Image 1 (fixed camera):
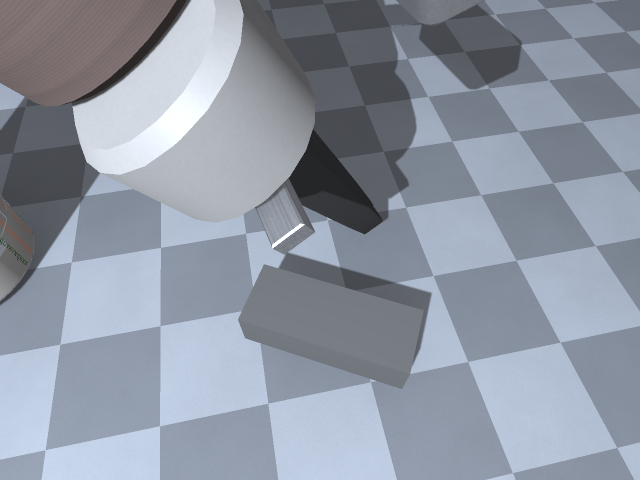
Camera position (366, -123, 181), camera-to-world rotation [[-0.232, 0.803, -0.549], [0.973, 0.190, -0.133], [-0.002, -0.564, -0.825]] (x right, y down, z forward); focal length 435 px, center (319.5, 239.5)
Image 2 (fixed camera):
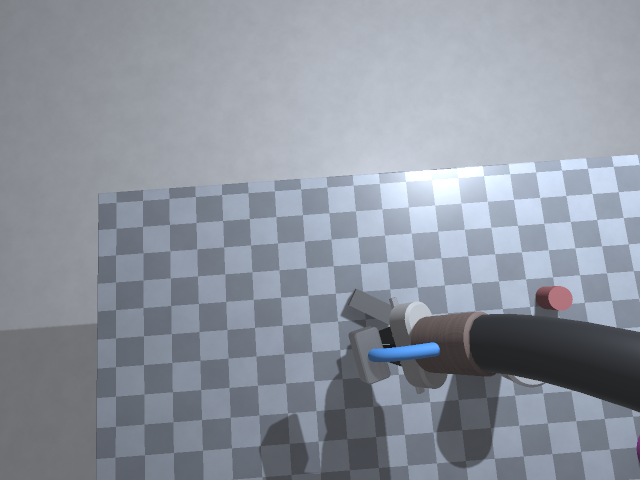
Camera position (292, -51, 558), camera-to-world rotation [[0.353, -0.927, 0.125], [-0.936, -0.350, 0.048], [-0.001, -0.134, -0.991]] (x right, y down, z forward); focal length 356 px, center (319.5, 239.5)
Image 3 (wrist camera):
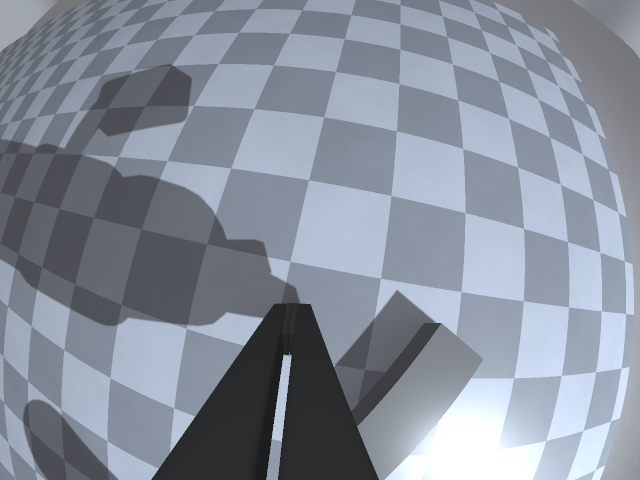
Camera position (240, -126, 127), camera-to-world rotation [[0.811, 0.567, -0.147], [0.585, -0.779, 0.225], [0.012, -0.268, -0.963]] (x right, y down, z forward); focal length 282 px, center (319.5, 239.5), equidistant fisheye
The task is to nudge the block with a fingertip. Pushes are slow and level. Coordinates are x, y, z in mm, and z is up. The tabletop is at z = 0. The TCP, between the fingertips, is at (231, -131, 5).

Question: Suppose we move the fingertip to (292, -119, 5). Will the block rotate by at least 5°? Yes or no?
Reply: Yes

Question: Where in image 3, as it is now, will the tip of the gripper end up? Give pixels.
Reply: (420, 366)

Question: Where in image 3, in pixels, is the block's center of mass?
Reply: (405, 403)

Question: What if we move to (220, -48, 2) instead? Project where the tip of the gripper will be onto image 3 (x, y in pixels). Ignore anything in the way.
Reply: (374, 166)
